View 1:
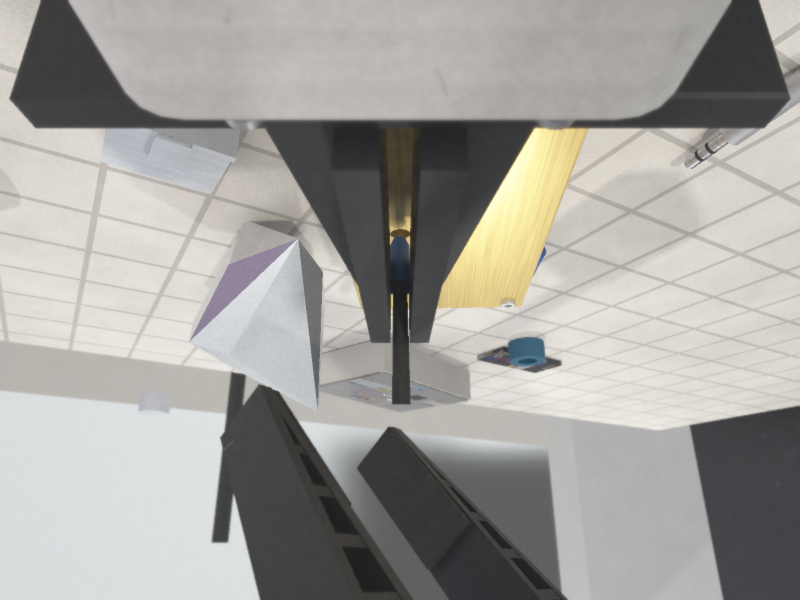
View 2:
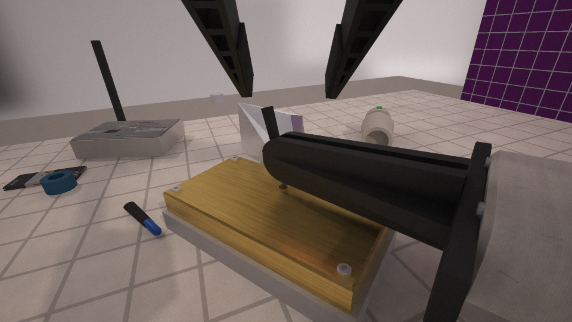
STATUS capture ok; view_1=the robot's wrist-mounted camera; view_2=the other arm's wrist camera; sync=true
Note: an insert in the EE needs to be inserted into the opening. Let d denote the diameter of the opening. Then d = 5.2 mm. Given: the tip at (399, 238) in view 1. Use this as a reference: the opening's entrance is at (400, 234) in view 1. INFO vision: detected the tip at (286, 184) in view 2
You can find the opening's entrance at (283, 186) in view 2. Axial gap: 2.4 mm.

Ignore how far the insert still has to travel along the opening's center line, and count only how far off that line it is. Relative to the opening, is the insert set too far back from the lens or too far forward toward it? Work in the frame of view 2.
Too far forward toward the lens, 1.2 mm.
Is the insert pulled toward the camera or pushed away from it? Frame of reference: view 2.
pulled
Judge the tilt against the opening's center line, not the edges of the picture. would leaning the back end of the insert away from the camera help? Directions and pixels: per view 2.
no
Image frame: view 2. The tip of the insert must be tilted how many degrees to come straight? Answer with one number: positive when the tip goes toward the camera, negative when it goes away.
-8°
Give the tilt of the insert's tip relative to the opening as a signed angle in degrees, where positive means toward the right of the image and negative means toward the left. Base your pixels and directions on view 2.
+11°
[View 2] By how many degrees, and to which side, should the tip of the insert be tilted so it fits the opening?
11° to the left
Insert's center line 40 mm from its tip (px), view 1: (401, 394)
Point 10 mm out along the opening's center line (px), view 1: (400, 268)
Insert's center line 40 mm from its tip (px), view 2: (268, 112)
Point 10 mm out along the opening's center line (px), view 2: (282, 170)
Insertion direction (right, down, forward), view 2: [0.04, 0.89, 0.45]
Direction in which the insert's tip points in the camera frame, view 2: [0.23, 0.92, 0.31]
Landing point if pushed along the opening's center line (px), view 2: (286, 187)
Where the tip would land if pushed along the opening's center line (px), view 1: (399, 230)
